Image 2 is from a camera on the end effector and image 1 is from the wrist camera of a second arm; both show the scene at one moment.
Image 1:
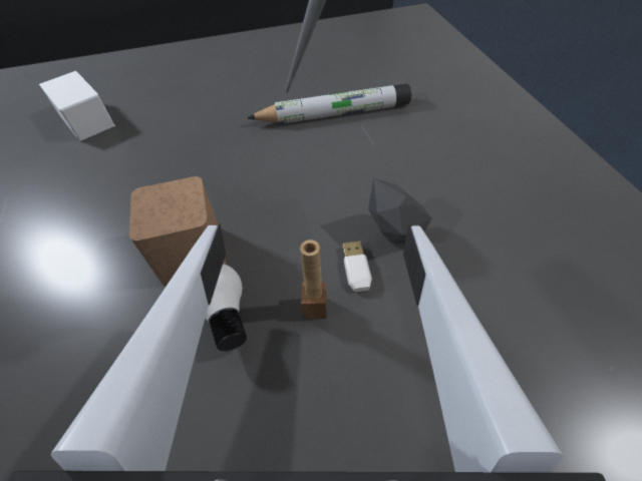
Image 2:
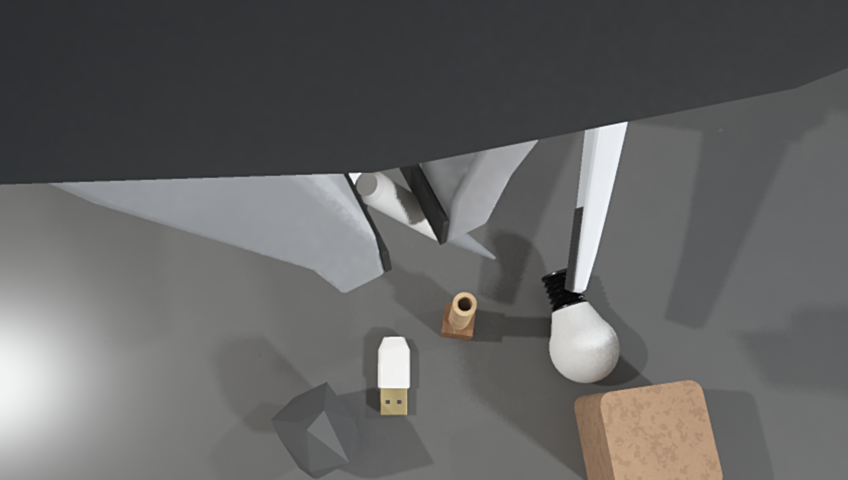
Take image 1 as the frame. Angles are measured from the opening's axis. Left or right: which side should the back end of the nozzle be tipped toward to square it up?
Left

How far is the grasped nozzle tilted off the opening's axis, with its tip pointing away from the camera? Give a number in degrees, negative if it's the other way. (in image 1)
-3

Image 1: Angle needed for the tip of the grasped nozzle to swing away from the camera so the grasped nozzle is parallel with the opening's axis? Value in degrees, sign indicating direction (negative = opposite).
3
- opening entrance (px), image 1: (309, 247)
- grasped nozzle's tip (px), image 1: (286, 91)
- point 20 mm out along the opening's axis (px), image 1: (307, 220)
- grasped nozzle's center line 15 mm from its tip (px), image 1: (302, 44)
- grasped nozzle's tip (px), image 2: (493, 257)
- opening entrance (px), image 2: (464, 304)
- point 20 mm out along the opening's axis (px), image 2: (468, 295)
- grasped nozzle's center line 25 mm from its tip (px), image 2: (462, 239)
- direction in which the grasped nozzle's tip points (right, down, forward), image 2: [0.39, 0.19, 0.90]
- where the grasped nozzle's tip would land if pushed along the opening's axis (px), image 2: (472, 304)
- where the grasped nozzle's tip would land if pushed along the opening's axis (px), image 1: (303, 248)
